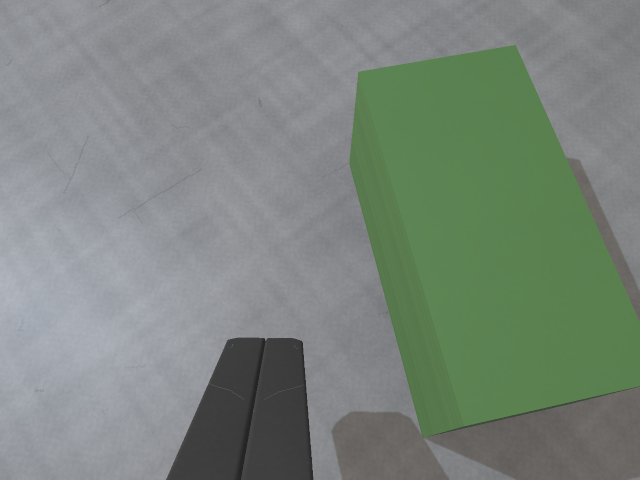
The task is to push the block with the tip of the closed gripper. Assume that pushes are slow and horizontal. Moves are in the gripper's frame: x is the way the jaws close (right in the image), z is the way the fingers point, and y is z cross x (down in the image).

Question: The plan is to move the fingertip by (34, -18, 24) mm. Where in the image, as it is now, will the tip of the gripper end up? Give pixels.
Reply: (439, 205)

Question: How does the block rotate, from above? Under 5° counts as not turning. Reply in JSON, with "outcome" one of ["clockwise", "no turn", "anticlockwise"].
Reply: {"outcome": "clockwise"}
